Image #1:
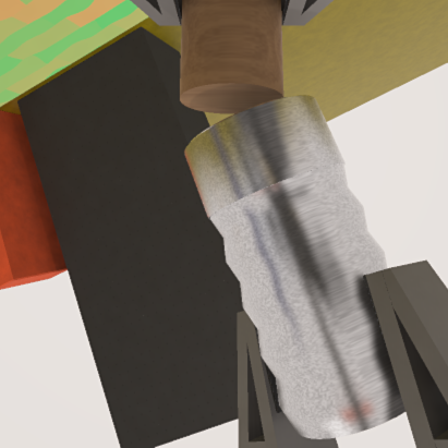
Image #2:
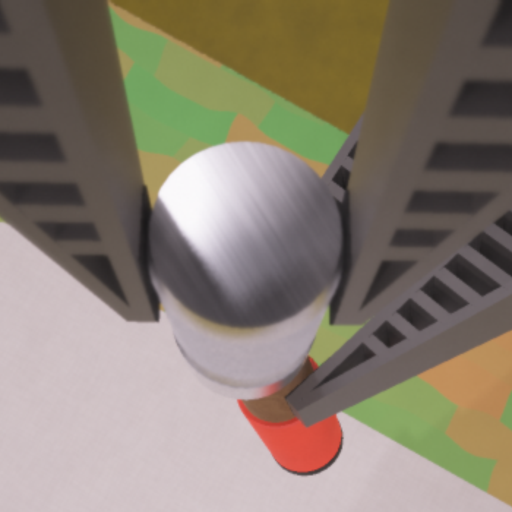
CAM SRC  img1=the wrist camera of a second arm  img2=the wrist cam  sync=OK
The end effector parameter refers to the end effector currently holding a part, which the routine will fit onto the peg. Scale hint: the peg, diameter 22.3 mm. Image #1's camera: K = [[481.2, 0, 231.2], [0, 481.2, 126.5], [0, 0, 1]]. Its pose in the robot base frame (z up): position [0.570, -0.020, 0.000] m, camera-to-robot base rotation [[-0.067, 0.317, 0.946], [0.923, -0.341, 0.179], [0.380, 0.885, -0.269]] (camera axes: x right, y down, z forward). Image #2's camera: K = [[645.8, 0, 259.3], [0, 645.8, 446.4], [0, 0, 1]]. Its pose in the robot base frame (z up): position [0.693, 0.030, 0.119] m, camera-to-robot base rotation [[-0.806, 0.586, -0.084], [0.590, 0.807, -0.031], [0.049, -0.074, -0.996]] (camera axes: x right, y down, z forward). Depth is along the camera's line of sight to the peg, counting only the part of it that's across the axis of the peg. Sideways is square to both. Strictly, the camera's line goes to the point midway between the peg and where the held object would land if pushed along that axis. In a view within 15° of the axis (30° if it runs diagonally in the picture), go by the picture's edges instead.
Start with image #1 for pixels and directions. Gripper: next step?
Tilt the part's back end 21° to the left, pivoting on its leading end. Shift the part 4 mm to the left and 3 mm nearer to the camera. Then guide it straight on.
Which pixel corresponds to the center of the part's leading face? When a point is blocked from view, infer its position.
(250, 128)
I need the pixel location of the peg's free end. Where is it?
(231, 100)
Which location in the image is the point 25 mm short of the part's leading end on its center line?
(296, 238)
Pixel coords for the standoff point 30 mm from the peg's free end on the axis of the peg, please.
(231, 244)
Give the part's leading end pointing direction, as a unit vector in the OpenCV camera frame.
[-0.36, -0.90, 0.26]
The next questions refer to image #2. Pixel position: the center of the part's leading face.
(244, 334)
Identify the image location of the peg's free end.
(248, 328)
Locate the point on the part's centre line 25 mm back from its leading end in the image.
(245, 301)
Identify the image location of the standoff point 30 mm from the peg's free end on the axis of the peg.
(209, 253)
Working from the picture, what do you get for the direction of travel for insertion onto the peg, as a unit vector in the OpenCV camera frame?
[0.24, 0.33, 0.92]
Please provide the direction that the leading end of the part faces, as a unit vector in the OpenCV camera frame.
[-0.03, 0.08, 1.00]
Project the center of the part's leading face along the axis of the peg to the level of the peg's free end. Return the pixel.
(250, 345)
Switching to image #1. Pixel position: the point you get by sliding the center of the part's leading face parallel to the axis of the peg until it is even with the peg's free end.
(250, 103)
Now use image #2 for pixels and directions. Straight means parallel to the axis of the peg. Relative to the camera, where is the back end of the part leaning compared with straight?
Toward the camera
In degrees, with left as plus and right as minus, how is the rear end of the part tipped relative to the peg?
-7°
